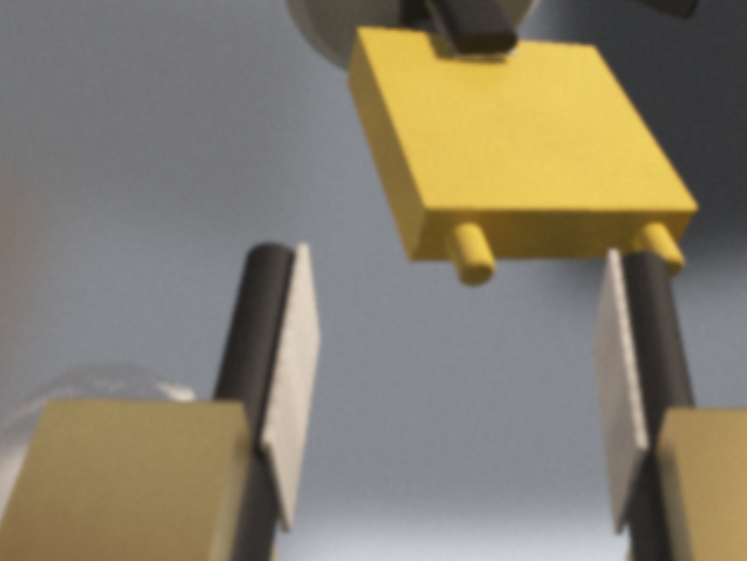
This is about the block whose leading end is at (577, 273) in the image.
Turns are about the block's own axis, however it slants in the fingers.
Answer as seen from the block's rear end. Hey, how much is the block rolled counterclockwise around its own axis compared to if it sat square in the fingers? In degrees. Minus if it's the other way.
8
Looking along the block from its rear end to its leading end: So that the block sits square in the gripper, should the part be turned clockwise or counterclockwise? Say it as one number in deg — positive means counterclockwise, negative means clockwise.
-8
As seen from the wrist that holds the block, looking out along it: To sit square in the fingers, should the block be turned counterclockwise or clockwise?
Clockwise
